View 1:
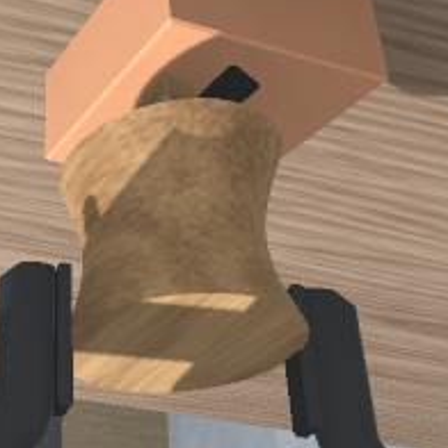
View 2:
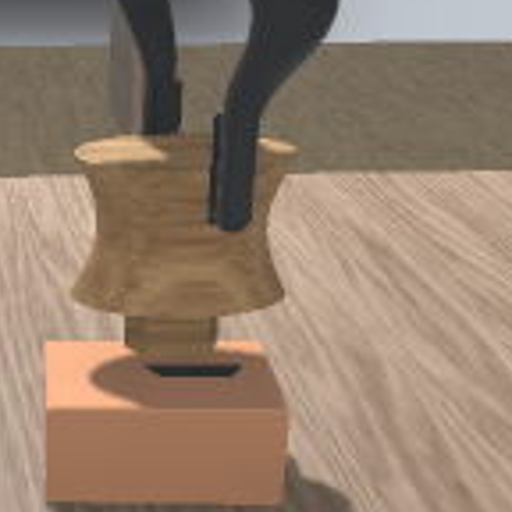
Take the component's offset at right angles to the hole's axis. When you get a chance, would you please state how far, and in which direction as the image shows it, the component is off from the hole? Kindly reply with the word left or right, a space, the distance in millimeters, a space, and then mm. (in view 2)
left 4 mm
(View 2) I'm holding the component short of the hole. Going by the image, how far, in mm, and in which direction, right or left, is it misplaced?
4 mm, left
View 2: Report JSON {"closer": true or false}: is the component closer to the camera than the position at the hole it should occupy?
{"closer": false}
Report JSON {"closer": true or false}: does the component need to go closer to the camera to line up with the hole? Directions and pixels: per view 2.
{"closer": true}
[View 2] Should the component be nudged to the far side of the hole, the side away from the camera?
No
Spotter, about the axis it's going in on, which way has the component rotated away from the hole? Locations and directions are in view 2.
Counterclockwise
